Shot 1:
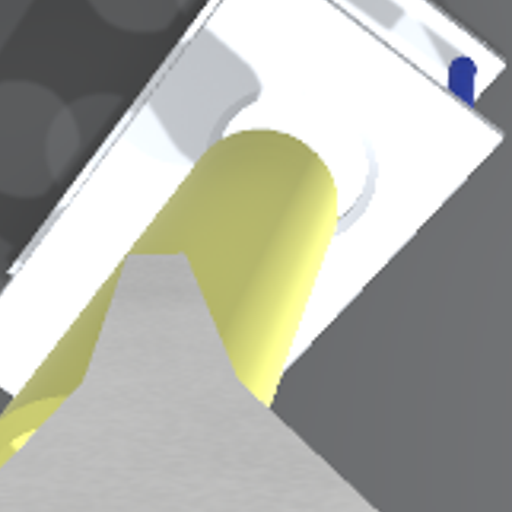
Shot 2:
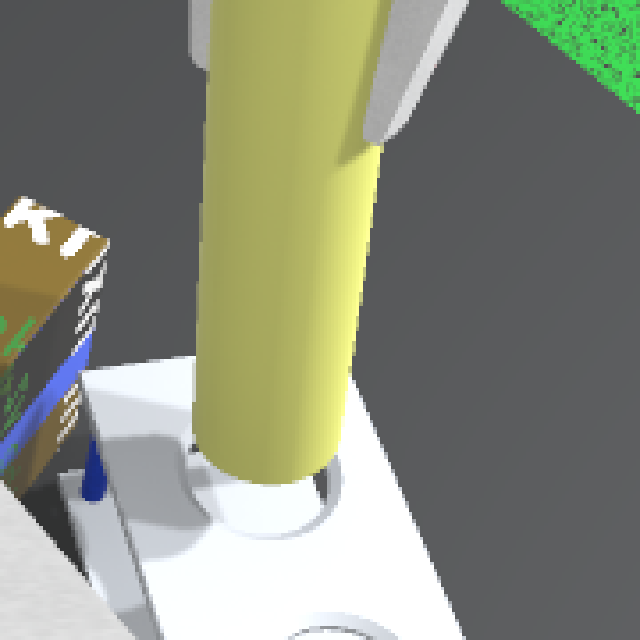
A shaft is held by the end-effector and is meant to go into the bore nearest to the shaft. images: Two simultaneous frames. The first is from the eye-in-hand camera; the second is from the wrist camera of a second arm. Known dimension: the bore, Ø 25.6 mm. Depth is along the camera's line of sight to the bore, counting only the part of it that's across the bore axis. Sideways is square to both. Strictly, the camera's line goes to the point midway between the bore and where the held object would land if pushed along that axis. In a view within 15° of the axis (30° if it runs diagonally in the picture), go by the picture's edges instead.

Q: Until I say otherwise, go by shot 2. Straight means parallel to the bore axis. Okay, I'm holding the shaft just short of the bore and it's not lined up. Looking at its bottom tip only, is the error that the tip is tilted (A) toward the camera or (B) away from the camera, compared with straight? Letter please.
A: A
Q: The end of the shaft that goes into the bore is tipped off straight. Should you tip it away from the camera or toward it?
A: away
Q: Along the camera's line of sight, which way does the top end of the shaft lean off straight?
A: Away from the camera
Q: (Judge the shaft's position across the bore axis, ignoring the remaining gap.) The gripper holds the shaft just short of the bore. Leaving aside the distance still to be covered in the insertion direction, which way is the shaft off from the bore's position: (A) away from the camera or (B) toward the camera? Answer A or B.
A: B
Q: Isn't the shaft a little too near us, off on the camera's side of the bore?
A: Yes
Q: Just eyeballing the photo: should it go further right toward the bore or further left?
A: It should go further right.
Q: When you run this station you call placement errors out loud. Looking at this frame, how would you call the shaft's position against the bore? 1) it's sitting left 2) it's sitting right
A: 1
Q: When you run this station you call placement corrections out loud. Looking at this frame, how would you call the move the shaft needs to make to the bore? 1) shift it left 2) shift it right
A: 2
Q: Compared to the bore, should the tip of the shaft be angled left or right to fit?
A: Left.
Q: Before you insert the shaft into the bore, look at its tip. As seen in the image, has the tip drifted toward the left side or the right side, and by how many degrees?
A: The right side, 9 degrees
